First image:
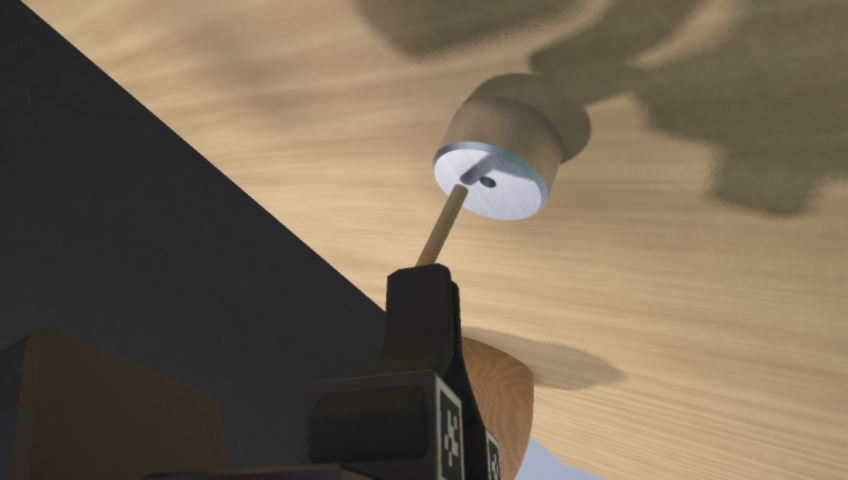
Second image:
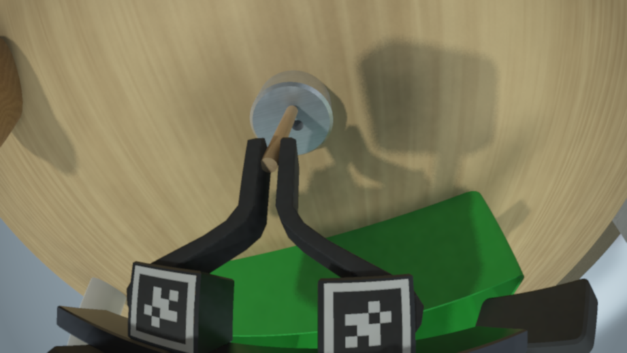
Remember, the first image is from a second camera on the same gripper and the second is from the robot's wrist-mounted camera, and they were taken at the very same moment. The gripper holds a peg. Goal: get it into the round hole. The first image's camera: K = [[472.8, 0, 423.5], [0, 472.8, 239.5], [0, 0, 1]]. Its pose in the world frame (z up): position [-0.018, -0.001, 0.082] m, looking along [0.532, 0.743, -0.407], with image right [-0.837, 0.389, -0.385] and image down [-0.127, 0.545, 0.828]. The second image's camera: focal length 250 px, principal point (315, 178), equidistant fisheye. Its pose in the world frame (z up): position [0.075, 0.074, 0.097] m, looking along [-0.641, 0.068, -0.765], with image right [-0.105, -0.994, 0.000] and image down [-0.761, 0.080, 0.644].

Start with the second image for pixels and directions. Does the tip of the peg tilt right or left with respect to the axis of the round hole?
Right
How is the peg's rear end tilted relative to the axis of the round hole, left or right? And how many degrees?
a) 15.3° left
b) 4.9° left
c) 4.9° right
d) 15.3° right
b
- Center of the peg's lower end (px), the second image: (292, 111)
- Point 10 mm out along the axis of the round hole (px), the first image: (474, 214)
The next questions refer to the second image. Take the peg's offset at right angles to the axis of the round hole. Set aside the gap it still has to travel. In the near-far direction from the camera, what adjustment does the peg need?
Move it farther from the camera.
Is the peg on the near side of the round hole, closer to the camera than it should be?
Yes
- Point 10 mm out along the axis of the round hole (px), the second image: (295, 139)
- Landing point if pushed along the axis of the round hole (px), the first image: (464, 182)
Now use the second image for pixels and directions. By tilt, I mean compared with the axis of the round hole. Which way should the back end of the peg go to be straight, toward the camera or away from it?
Away from the camera, by 3.1°.
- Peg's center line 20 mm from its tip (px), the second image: (280, 137)
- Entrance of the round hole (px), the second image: (297, 125)
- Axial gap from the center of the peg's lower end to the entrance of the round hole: 2.1 mm
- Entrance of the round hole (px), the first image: (487, 182)
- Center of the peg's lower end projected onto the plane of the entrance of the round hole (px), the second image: (292, 108)
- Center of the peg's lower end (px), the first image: (461, 188)
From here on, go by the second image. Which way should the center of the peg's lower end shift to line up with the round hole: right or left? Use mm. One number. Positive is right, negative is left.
2.7
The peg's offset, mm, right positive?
-2.7 mm
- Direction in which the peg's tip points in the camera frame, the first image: [0.42, -0.85, 0.32]
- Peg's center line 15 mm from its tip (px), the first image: (437, 238)
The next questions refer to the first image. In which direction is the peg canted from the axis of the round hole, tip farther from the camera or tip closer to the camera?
Closer
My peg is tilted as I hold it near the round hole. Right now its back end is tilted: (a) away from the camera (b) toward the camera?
a
